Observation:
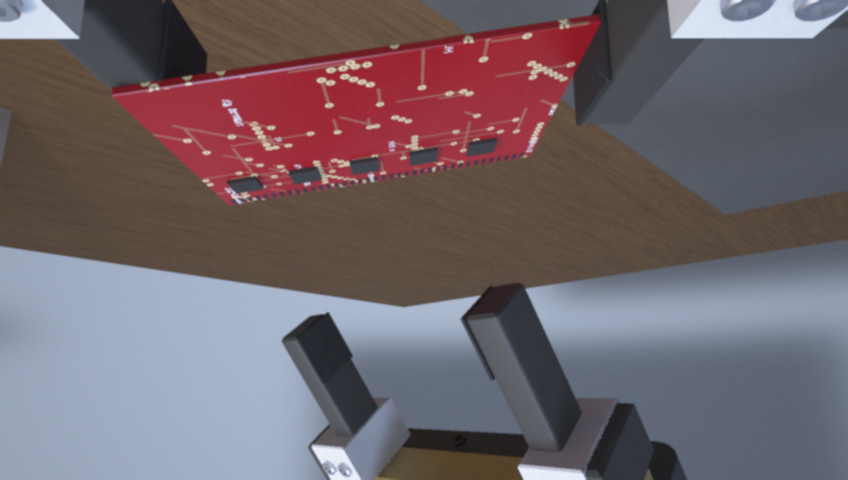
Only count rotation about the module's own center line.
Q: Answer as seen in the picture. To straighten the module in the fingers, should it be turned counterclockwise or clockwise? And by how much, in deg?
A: 10° clockwise

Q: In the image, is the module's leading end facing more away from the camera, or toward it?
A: away
